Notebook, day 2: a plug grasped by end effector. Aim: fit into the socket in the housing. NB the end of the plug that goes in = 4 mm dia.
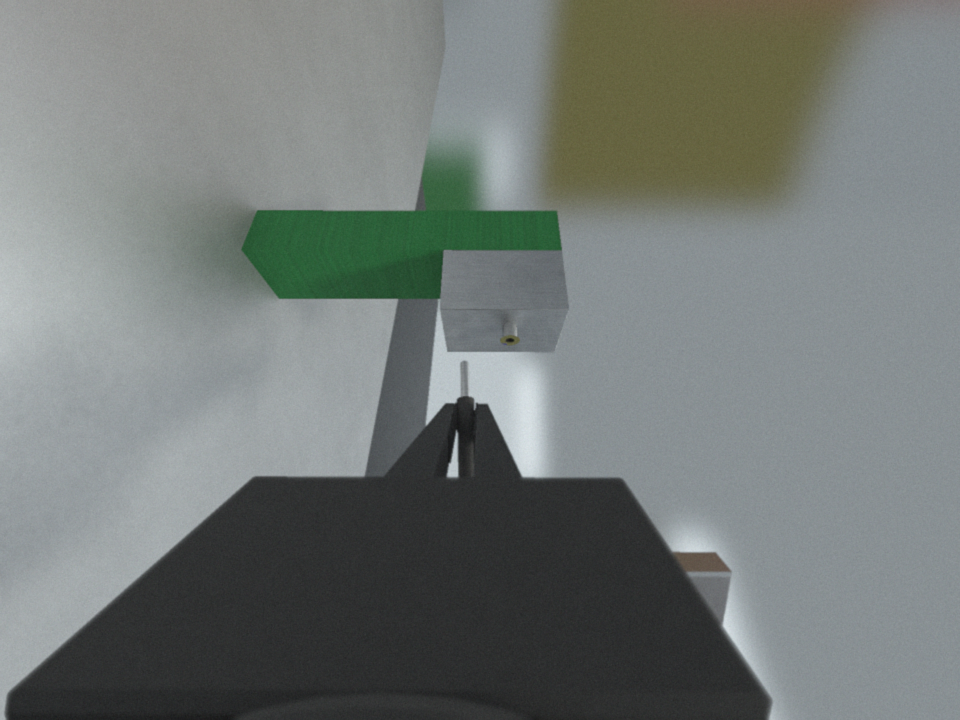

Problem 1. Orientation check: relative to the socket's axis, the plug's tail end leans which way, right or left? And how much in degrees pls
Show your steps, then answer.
Tip at (464, 362)
30 mm back along its center line: (466, 426)
If it were straight, that would be at (462, 426)
The difference has a component of 3.8 px right
At about 2.42 px/mm, that's 3.8 / 2.42 = 1.6 mm
Its tail end leans asin(1.6 / 30) = 3° that way, so its tip points left
Answer: Right, 3°
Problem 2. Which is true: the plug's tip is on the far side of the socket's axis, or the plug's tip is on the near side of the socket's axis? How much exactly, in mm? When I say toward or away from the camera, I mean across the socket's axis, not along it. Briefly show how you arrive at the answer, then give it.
Tip at (464, 362), socket at (510, 340)
Gap along the axis ≈ 18.5 mm
Pushed straight in, it lands at (465, 327)
Its miss has a component of 13.2 px to the near side
Scale that way ≈ 1.1 px/mm
Offset = 13.2 / 1.1 = 12.0 mm
Answer: Near side, 12.0 mm
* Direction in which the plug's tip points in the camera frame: [-0.05, -0.89, 0.46]
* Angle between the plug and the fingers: 50°
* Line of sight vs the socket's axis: 59°
